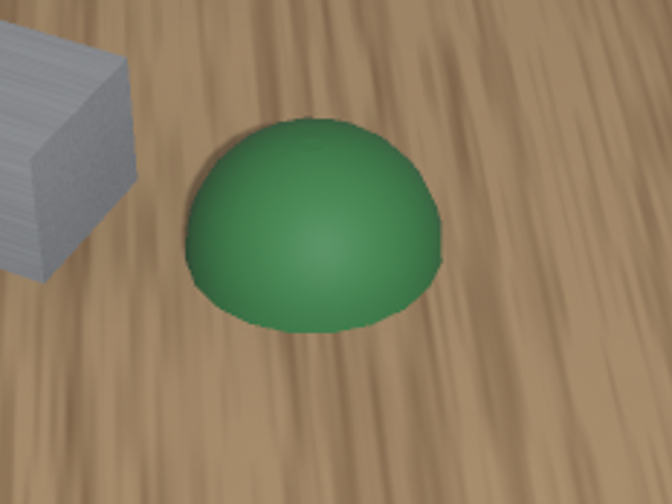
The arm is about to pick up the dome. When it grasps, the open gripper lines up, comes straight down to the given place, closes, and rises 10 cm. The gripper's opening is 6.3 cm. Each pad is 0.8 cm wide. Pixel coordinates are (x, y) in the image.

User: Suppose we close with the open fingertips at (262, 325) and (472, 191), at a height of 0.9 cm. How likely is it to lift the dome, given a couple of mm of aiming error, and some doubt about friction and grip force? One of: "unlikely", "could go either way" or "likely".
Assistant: could go either way
